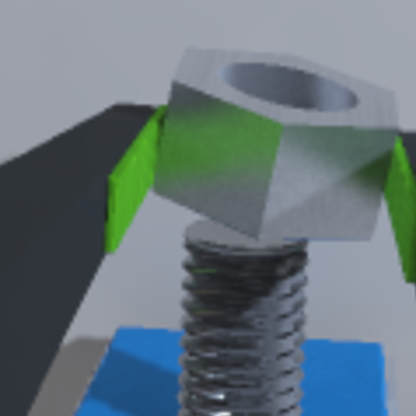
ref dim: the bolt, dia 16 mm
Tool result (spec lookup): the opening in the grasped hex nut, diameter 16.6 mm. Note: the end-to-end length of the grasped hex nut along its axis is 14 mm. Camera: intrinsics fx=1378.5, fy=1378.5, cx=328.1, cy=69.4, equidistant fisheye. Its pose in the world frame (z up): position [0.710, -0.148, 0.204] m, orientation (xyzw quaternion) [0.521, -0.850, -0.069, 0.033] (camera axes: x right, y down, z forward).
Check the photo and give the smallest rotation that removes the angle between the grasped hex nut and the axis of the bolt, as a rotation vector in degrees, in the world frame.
[3, 5, 9]
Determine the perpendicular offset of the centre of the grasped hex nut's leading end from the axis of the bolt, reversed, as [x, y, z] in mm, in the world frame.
[1.1, 1.9, -4.3]
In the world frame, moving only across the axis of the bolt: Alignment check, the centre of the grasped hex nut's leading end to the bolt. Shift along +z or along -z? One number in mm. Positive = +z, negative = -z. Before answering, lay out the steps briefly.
Move right ≈ -2.0 mm, along [-0.50, -0.86, -0.06]
Move to the far side ≈ 4.4 mm, along [0.03, 0.05, -1.00]
z: -2.0 × -0.06 + 4.4 × -1.0 = -4.3 mm
Answer: -4.3
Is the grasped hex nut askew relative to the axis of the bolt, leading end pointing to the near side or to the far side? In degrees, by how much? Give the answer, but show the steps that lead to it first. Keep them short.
If it were straight, the grasped hex nut would be seen about 76° from end-on
It's seen about 70° from end-on
Its back end leans 76 - 70 = 6° to the near side, so its leading end points to the far side
Answer: far side, 6°
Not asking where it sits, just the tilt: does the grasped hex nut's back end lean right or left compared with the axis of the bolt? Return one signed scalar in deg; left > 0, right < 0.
-9
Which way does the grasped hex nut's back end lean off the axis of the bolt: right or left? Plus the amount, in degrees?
right, 9°
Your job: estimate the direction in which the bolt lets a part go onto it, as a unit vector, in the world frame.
[-0.86, 0.50, 0.00]
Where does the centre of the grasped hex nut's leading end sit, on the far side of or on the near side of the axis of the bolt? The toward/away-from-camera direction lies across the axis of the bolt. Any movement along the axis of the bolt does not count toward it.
near side
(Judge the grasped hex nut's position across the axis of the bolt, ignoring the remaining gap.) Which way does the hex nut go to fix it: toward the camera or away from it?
Away from the camera, 4.4 mm.
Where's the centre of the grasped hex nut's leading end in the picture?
(265, 194)
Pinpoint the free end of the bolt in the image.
(246, 230)
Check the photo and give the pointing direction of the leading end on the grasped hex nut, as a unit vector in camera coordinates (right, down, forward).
[-0.21, 0.94, 0.25]
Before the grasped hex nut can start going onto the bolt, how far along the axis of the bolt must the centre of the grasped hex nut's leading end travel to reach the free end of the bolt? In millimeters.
5.8 mm
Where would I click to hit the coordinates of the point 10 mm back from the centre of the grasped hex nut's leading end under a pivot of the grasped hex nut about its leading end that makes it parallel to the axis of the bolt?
(269, 111)
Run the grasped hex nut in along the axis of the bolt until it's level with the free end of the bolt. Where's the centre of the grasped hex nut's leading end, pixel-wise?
(262, 241)
